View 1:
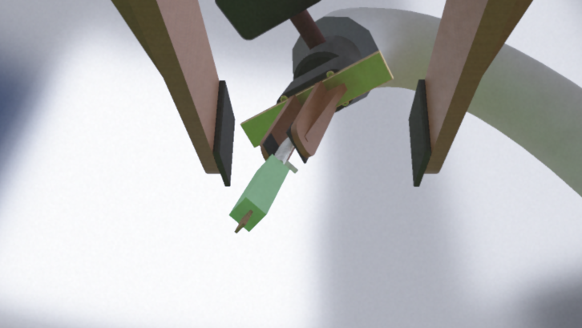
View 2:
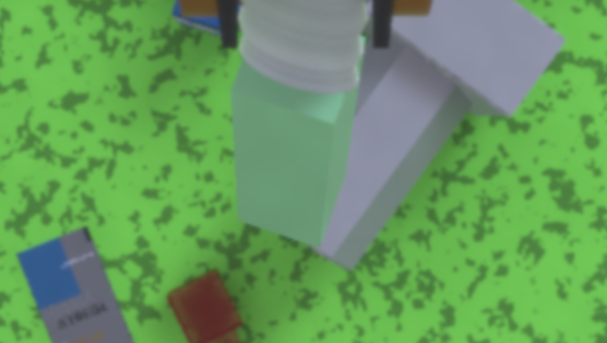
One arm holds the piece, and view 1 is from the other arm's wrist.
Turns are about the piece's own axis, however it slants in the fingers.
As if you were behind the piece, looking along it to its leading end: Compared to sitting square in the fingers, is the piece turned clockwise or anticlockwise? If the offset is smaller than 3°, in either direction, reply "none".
clockwise

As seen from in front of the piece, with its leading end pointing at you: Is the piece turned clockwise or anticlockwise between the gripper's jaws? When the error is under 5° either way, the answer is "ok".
anticlockwise

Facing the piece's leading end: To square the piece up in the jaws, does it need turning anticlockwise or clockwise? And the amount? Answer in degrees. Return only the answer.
19.1° clockwise
